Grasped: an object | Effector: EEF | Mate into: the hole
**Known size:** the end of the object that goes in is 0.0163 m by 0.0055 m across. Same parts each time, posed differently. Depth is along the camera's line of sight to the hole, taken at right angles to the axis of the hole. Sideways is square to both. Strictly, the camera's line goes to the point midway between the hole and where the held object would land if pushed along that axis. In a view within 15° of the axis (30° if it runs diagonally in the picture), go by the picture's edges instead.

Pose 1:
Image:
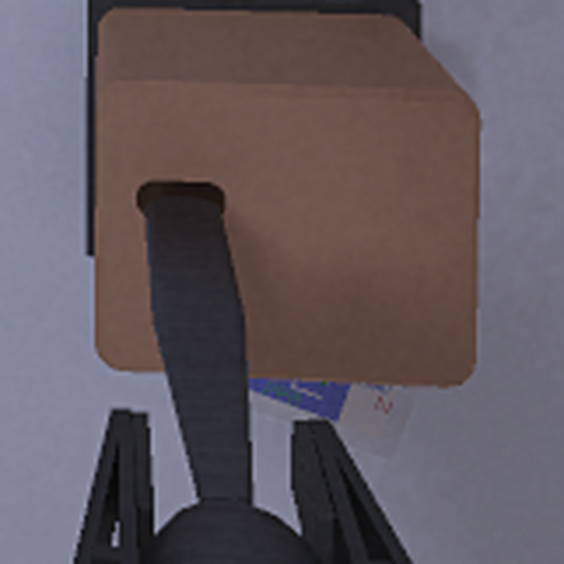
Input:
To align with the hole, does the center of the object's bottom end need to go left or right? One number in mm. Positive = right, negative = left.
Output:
0.0
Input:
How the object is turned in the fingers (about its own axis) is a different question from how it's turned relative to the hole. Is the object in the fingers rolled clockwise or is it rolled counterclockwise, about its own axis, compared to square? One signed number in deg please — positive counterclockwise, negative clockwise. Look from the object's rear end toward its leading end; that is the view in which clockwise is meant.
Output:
0
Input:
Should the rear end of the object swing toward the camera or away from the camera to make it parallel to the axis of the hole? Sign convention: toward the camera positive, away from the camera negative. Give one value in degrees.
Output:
0
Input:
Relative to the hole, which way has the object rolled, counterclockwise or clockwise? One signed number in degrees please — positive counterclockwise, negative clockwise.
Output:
0

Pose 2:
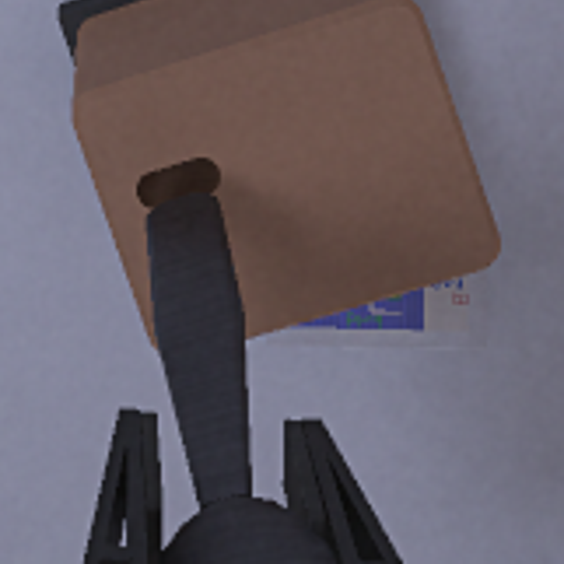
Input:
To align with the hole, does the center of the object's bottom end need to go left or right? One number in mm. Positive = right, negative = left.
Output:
0.1
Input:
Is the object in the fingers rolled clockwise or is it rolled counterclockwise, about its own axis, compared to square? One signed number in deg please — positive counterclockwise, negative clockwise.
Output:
20
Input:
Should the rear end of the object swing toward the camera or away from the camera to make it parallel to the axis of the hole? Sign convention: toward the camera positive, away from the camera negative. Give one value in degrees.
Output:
-1
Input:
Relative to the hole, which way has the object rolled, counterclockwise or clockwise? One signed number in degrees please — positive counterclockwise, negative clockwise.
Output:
0

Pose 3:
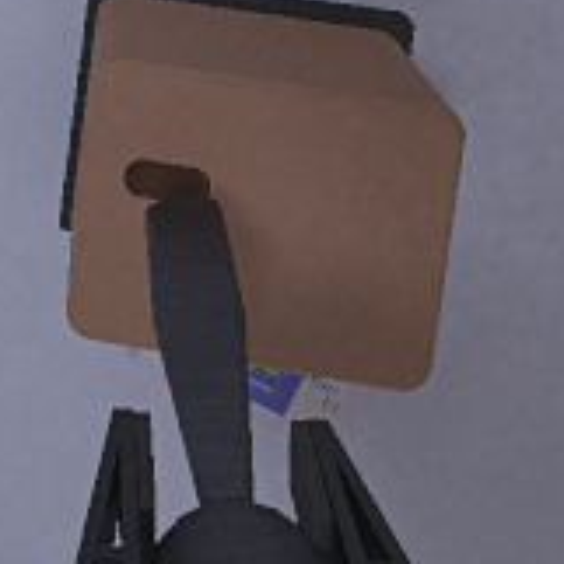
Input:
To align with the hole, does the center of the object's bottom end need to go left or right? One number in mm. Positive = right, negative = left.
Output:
-2.5
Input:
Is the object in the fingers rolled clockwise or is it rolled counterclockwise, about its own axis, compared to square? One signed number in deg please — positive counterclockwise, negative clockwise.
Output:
8
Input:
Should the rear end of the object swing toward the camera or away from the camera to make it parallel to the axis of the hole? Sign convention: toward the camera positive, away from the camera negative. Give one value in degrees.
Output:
0
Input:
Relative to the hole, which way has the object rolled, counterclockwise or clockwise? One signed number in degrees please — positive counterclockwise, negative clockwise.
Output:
15

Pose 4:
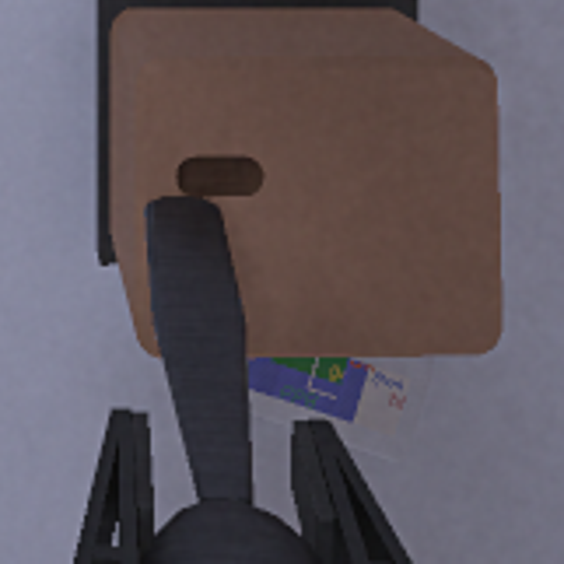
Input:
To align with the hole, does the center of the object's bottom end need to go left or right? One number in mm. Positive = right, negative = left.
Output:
10.1
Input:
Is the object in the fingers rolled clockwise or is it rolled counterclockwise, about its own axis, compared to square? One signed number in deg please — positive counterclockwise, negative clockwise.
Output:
0
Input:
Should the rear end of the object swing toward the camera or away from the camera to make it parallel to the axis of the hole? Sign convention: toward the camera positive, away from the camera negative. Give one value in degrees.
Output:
2
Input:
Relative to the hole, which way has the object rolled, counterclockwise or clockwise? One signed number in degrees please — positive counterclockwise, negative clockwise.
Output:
0

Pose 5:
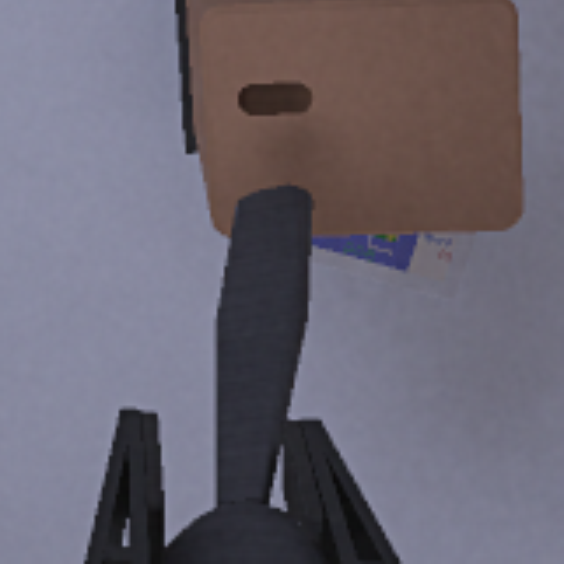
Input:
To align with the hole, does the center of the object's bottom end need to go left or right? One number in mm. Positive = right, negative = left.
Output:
7.2
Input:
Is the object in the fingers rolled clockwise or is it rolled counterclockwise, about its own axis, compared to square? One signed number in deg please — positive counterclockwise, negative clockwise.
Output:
20
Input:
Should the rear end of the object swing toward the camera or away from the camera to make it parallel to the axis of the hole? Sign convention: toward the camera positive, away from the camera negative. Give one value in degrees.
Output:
-5
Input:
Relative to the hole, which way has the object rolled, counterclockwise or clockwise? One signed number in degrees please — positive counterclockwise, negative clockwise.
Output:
16
